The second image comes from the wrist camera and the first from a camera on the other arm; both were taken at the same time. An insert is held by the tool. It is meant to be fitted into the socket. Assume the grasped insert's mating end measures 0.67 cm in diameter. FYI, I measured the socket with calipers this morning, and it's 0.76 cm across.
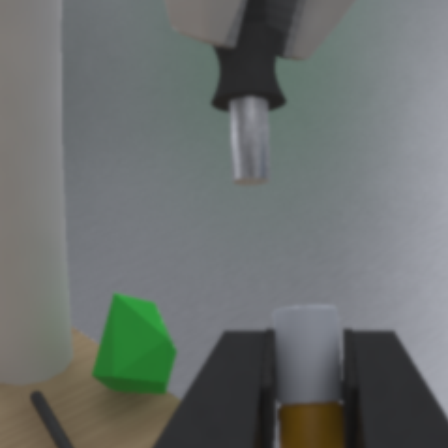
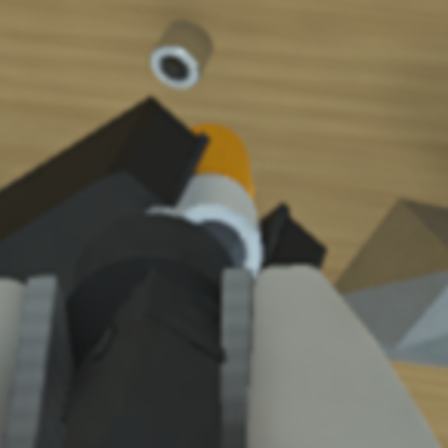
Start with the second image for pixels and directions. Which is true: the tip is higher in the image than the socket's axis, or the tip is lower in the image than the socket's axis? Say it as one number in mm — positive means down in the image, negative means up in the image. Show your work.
Tip at (162, 243), socket at (211, 254)
Gap along the axis ≈ 22.5 mm
Pushed straight in, it lands at (168, 186)
Its miss has a component of 70.0 px up in the image
Scale that way ≈ 9.27 px/mm
Offset = 70.0 / 9.27 = 7.6 mm
Final answer: -7.6
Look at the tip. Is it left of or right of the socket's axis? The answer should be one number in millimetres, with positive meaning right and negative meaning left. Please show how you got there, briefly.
Tip at (162, 243), socket at (211, 254)
Gap along the axis ≈ 22.5 mm
Pushed straight in, it lands at (168, 186)
Its miss has a component of 37.4 px left
Scale that way ≈ 9.6 px/mm
Offset = 37.4 / 9.6 = 3.9 mm
Final answer: -3.9
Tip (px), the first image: (251, 181)
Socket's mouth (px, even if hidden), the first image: (305, 308)
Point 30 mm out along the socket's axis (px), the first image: (295, 132)
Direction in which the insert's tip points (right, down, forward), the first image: [0.05, 0.98, -0.19]
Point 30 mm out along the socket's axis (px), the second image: (212, 347)
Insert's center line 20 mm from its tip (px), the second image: (154, 316)
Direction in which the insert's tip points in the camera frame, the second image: [-0.15, -0.40, 0.91]
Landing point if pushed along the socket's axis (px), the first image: (256, 312)
